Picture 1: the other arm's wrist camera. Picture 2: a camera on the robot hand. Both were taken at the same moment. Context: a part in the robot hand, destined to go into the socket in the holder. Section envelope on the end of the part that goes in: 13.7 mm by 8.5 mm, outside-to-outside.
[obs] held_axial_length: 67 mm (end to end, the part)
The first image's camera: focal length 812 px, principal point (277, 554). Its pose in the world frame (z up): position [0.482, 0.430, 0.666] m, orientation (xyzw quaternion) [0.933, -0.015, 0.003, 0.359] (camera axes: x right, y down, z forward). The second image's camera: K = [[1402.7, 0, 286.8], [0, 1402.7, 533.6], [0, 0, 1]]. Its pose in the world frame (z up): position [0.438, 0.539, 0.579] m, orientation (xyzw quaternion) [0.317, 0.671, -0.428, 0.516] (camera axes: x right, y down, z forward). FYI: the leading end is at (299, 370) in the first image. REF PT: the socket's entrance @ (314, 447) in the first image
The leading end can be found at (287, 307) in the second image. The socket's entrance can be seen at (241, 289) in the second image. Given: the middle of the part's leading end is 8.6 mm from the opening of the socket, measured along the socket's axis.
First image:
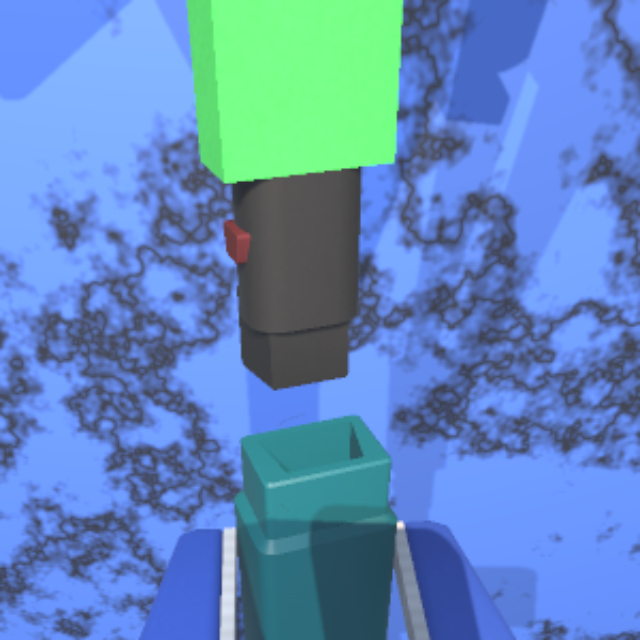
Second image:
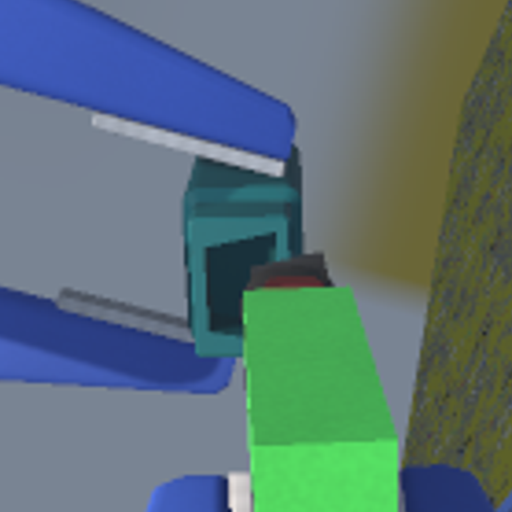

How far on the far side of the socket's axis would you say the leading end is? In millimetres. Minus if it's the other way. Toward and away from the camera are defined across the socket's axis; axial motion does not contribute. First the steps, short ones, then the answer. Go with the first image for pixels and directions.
The first image: leading end at (299, 370), socket at (314, 447)
The second image: leading end at (287, 307), socket at (241, 289)
Let g be the gap along the axis, d the offset away from the first image's camera, and s the offset to the right in the first image
s ≈ -2.0 mm
In the first image it looks 10.2 mm out along the axis: 0.83 g + 0.56 d + 0.01 s = 10.2
In the second image it looks 5.6 mm across the axis (right is positive): 0.98 d - 0.19 s = 5.6
Solving: g = 8.7 mm, d = 5.3 mm
So: +5.3
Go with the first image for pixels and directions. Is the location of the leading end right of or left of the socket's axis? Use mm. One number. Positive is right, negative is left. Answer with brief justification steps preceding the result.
Leading end at (299, 370), socket at (314, 447)
Gap along the axis ≈ 8.6 mm
Pushed straight in, it lands at (300, 426)
Its miss has a component of 14.1 px left
Scale that way ≈ 7.21 px/mm
Offset = 14.1 / 7.21 = 2.0 mm
So: -2.0
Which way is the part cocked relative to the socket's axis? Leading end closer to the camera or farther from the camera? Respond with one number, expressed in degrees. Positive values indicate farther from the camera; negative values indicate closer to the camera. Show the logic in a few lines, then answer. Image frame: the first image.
If it were straight, the part would be seen about 61° from end-on
It's seen about 64° from end-on
Its back end leans 64 - 61 = 3° farther from the camera, so its leading end points closer to the camera
So: -3
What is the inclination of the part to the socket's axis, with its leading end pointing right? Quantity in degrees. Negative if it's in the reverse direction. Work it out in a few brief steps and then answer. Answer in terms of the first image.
Leading end at (299, 370)
30 mm back along its center line: (294, 122)
If it were straight, that would be at (297, 125)
The difference has a component of 3.0 px left
At about 9.03 px/mm, that's 3.0 / 9.03 = 0.3 mm
Its back end leans asin(0.3 / 30) = 1° that way, so its leading end points right
So: +1
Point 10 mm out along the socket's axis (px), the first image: (314, 381)
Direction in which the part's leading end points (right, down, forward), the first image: [0.04, 0.78, 0.62]
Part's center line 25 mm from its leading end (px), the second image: (298, 378)
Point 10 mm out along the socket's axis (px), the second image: (239, 312)
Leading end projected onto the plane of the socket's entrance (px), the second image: (287, 287)
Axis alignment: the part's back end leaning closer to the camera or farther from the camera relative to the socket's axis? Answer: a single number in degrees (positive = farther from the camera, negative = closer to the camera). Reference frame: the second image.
0
